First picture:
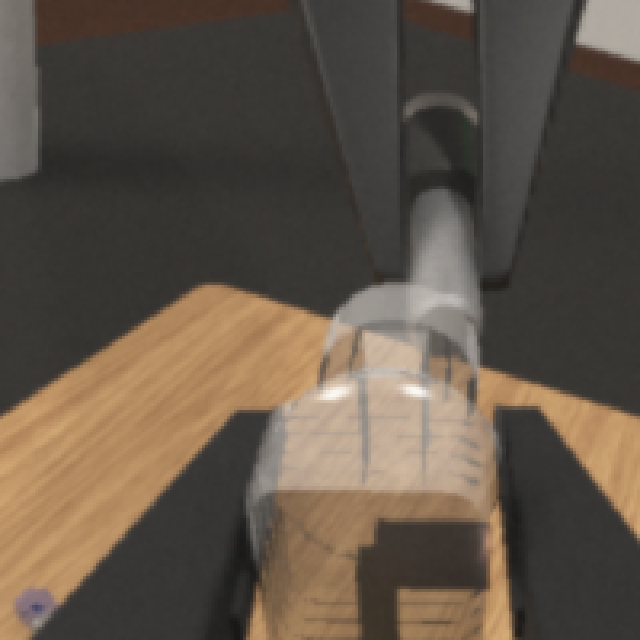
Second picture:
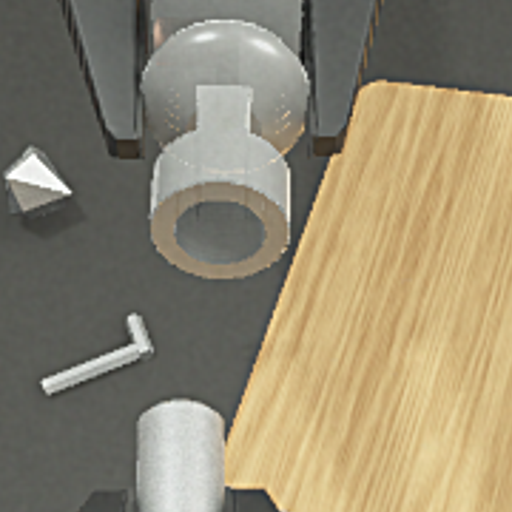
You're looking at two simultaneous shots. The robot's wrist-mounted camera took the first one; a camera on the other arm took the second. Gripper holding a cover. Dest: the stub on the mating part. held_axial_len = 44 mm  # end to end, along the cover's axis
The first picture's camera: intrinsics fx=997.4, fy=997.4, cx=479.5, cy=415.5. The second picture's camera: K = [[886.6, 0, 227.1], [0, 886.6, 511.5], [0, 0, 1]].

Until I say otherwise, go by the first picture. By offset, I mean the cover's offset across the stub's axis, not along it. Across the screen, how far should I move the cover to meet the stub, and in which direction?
6.0 mm to the right

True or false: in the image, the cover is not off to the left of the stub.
False

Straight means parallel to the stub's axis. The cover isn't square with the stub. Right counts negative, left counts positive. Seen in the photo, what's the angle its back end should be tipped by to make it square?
-2.9°

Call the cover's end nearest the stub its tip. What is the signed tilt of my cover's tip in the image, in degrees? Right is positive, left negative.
2.9°

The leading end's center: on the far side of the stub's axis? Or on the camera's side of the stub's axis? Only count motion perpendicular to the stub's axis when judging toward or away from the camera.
camera's side

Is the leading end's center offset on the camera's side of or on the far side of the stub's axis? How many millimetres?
camera's side, 11.2 mm
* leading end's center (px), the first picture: (402,349)
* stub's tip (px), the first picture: (444,331)
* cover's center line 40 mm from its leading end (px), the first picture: (375,561)
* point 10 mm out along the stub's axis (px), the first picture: (446,366)
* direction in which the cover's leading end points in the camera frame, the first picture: [0.00, -0.58, 0.81]
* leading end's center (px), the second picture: (219,233)
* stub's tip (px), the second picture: (181,417)
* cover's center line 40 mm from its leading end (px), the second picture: (227,38)
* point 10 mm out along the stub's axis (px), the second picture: (181,358)
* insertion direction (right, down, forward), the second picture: [0.02, 0.90, -0.43]
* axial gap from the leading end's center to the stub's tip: 23.0 mm
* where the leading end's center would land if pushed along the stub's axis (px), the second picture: (222,370)
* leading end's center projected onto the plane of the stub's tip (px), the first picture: (405,267)
